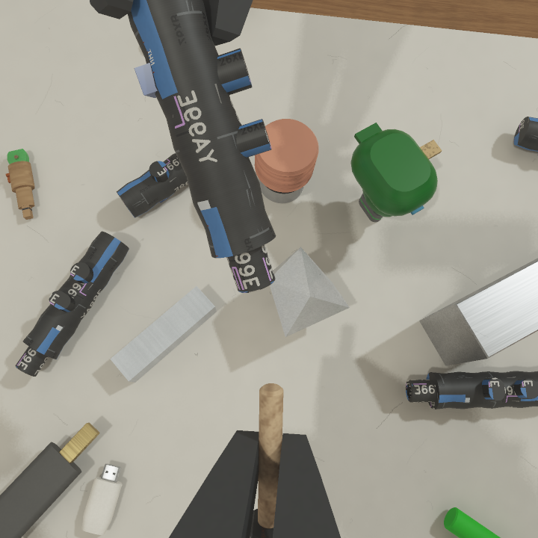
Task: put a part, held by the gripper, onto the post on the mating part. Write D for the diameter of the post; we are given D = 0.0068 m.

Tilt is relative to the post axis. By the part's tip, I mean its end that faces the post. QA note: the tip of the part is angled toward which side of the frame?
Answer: Right

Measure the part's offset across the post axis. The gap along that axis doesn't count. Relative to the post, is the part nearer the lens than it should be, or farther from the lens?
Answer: Farther

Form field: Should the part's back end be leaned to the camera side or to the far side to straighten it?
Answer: The back end should be leaned 2° to the far side.

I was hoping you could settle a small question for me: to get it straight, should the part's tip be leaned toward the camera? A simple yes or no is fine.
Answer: Yes

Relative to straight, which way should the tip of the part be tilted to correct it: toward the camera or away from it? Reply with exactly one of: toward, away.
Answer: toward

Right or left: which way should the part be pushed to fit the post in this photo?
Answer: It should be pushed to the right.

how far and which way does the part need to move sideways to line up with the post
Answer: 4.6 mm right

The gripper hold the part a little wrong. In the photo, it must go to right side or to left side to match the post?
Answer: Right side
